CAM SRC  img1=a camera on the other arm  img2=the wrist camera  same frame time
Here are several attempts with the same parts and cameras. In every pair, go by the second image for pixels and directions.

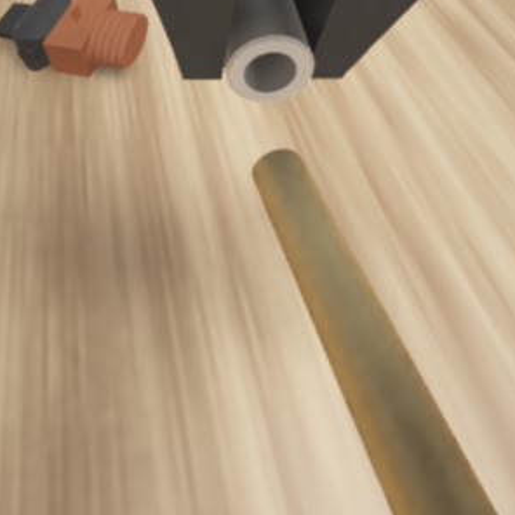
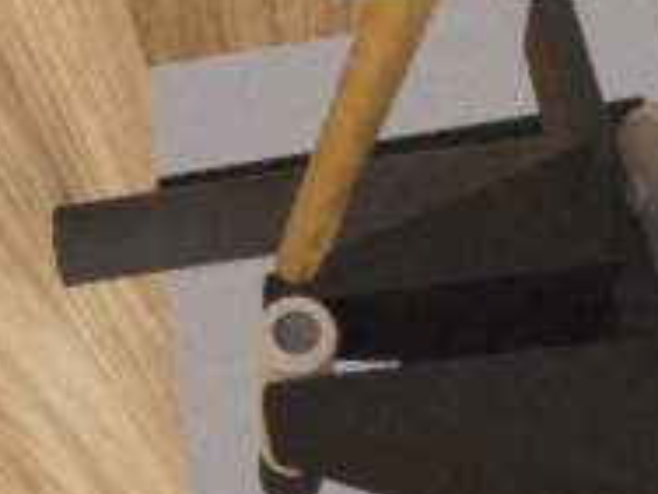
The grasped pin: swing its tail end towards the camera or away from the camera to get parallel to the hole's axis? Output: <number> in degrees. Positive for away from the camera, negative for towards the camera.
8
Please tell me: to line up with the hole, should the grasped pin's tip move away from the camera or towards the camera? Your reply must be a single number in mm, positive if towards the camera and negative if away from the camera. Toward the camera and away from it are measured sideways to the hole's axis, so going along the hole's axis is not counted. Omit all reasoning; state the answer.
1.5
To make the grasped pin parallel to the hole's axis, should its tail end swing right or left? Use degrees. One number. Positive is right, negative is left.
-8
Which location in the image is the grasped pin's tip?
[296, 262]
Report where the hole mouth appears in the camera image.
[296, 331]
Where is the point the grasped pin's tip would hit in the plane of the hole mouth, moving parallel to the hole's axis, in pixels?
[294, 320]
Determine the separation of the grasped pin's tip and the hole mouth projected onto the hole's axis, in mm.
13.6

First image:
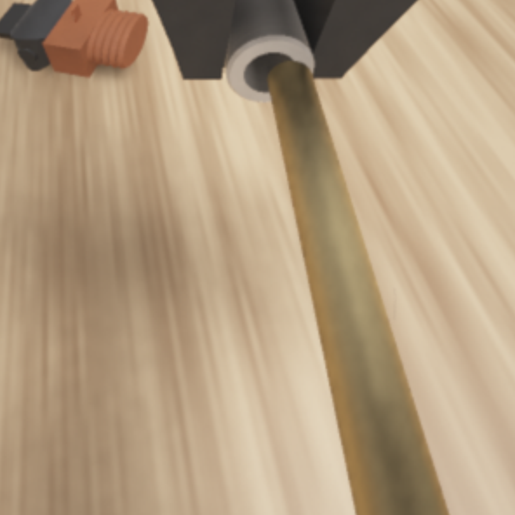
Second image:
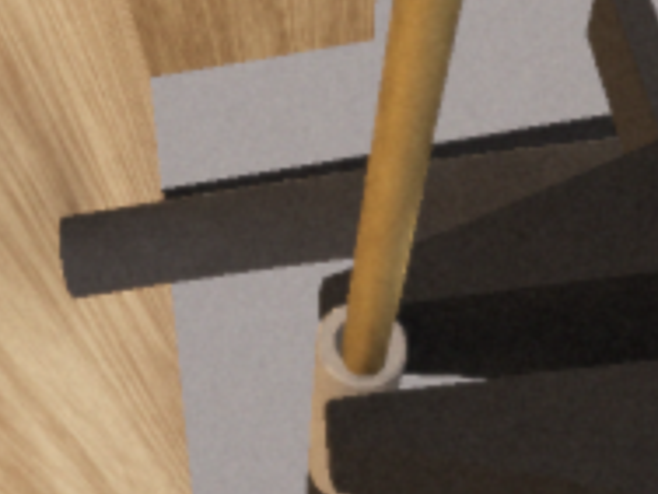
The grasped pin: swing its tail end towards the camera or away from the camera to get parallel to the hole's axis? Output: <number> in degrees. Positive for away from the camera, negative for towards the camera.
-2
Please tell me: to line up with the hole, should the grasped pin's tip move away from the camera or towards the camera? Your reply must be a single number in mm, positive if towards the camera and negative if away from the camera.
-1.9
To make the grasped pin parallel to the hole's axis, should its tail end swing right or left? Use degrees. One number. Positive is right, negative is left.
-1
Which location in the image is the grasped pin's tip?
[363, 355]
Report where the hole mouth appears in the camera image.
[361, 342]
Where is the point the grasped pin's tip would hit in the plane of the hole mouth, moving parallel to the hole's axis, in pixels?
[363, 359]
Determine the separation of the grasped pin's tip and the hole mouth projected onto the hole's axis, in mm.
0.9

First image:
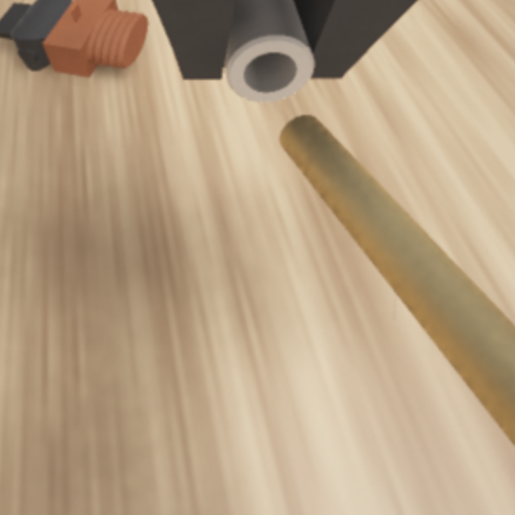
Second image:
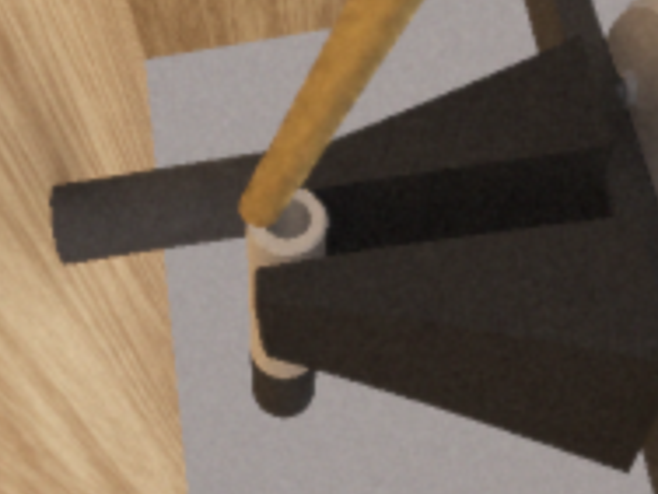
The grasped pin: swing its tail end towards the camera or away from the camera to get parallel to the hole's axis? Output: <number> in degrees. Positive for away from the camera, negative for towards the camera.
15
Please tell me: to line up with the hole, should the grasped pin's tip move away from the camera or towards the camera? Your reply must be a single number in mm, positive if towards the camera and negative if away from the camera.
-2.7
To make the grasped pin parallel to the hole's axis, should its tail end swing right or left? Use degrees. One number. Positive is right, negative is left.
-12
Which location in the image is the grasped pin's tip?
[260, 207]
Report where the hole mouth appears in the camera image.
[286, 218]
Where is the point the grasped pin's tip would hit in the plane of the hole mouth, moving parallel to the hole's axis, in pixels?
[260, 237]
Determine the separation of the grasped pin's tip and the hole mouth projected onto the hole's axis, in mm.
6.3
